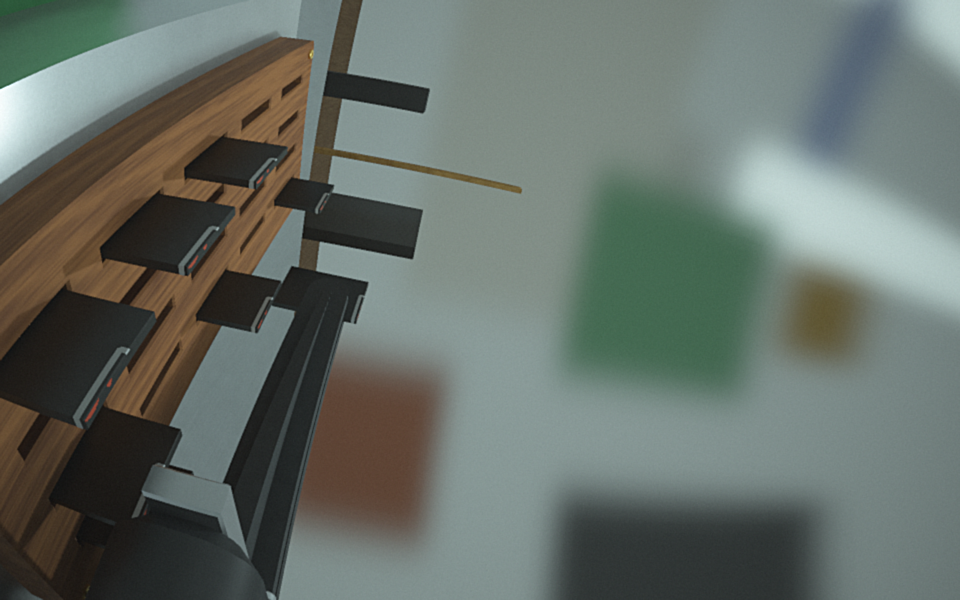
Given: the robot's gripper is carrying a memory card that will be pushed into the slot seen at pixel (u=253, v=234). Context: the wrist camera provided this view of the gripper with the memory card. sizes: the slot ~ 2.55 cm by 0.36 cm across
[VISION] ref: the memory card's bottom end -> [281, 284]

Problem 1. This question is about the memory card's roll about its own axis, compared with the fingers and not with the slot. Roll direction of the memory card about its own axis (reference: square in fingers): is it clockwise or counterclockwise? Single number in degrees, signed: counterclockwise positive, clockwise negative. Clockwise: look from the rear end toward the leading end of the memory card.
0
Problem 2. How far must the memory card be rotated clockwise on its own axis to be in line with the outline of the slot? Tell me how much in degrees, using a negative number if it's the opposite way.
0
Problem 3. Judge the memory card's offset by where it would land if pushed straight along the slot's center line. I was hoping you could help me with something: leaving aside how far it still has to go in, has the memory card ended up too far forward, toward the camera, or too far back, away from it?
back
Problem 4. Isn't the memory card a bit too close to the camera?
No
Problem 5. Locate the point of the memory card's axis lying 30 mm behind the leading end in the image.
[357, 301]
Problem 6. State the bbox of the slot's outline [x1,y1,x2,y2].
[240, 213, 264, 256]
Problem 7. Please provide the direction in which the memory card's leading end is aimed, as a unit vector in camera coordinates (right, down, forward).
[-0.97, -0.20, -0.13]
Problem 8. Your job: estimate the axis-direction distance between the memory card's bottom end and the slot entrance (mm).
12 mm
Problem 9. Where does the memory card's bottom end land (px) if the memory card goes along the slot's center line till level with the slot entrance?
[252, 279]
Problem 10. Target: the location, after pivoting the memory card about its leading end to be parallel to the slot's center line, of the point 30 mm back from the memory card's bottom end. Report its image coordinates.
[357, 299]
